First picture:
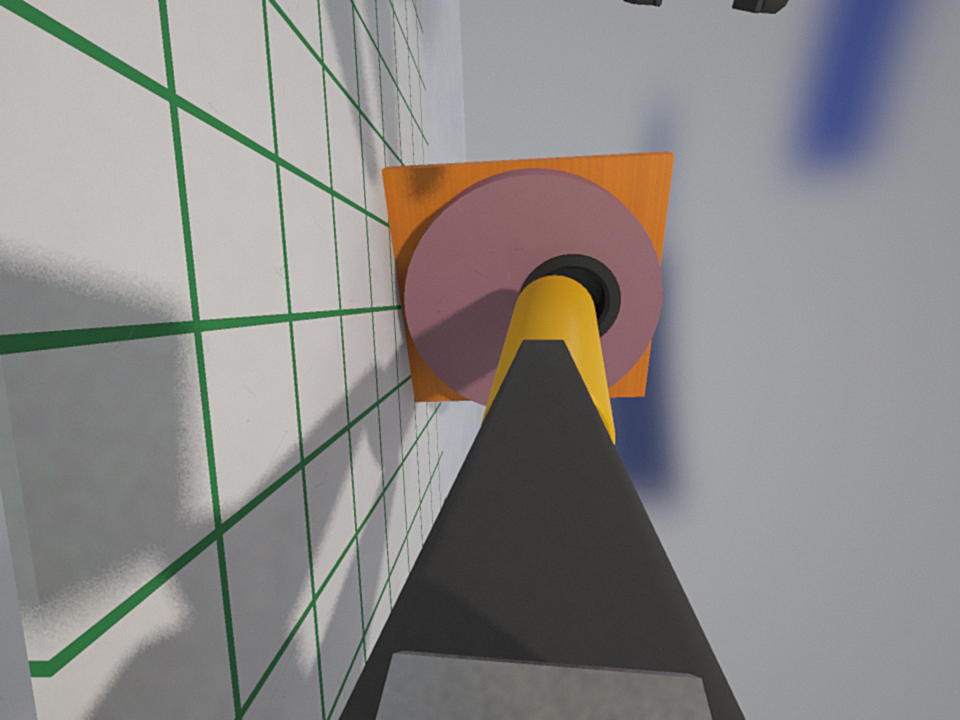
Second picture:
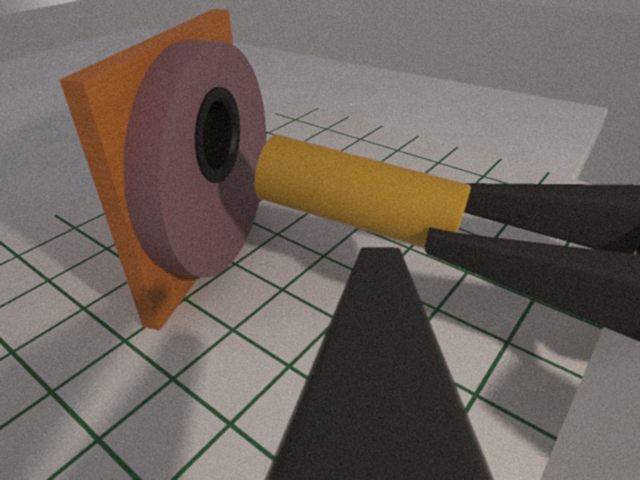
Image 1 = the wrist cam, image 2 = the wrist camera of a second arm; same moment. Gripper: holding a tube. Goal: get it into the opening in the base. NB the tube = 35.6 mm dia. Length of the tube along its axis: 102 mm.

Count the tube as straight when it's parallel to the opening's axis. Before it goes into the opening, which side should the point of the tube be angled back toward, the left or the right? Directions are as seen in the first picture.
It should be angled back toward the left.
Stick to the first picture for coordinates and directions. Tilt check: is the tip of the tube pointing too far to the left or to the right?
right
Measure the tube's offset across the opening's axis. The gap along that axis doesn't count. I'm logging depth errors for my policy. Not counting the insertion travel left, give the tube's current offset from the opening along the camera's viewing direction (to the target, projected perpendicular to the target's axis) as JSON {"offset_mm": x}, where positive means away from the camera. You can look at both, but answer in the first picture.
{"offset_mm": -11}
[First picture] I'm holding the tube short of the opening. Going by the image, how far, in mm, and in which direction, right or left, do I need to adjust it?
8 mm, right
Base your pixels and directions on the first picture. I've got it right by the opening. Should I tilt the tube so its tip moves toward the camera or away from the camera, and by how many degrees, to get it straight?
Tip toward the camera, 7°
